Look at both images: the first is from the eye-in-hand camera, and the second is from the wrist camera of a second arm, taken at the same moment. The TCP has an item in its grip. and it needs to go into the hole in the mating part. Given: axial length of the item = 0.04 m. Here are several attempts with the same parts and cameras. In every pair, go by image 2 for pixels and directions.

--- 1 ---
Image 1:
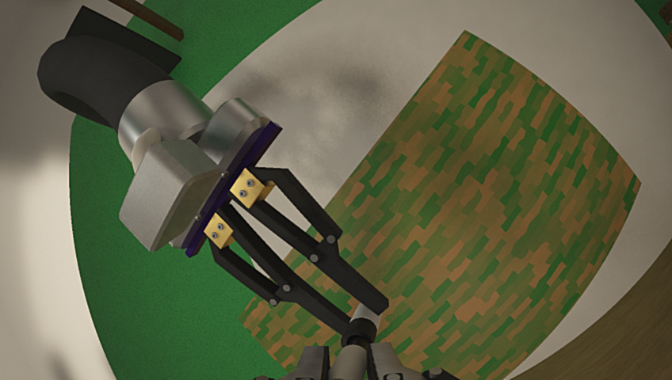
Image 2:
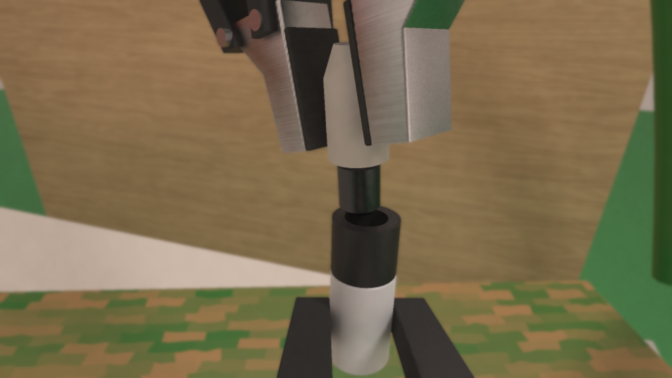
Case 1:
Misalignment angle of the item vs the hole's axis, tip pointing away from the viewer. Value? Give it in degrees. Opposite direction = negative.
4.0

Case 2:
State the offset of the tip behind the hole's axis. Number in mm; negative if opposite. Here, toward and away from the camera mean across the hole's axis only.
1.2
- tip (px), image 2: [359, 209]
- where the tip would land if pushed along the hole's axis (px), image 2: [359, 214]

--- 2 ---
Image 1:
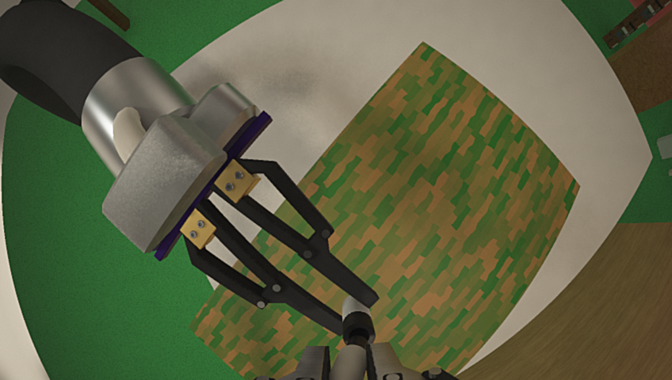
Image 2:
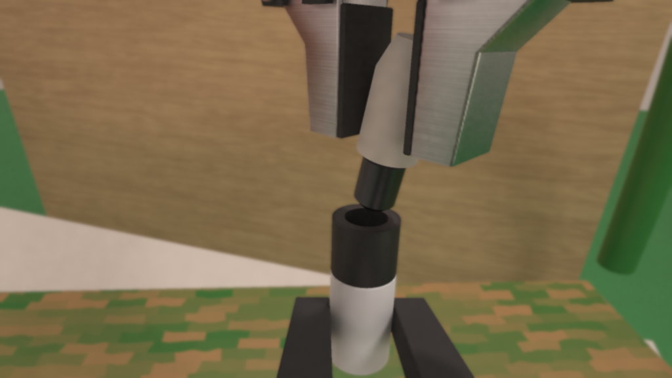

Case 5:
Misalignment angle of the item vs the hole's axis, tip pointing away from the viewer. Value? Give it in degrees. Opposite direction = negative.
8.0

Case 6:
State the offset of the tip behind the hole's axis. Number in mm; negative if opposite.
0.7
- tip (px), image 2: [372, 203]
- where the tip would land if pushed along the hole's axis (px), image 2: [372, 216]
